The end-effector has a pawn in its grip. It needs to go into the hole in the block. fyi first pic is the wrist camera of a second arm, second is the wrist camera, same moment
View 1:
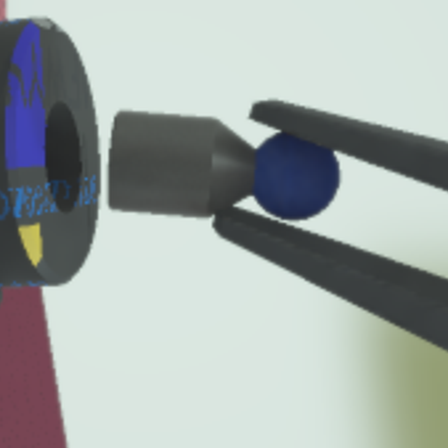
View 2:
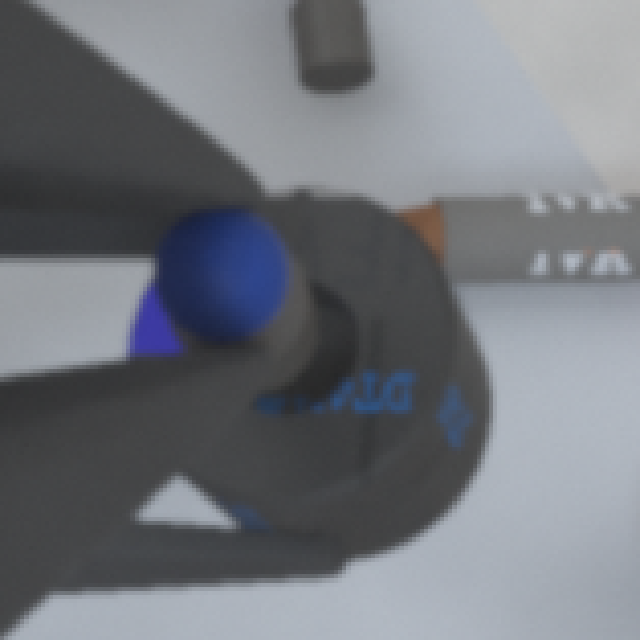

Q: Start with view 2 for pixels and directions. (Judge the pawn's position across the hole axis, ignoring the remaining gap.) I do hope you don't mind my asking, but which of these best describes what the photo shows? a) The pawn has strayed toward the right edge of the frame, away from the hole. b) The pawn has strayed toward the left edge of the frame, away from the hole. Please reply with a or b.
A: b
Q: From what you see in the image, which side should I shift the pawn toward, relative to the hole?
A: The right
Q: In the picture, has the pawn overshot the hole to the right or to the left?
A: It has overshot to the left.
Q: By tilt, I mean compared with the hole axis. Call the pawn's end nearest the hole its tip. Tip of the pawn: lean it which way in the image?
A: Right
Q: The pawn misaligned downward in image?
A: Yes
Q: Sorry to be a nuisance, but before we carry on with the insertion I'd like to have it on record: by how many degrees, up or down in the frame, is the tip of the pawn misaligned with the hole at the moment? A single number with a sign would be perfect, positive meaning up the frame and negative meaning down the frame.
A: +9.2°
